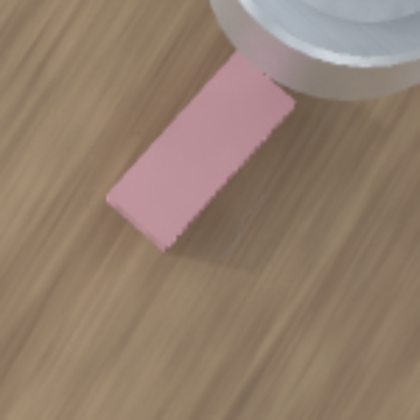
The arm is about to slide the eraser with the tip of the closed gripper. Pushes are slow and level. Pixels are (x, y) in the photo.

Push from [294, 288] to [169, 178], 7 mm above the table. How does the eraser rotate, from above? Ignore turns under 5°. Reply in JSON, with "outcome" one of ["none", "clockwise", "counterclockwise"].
{"outcome": "clockwise"}
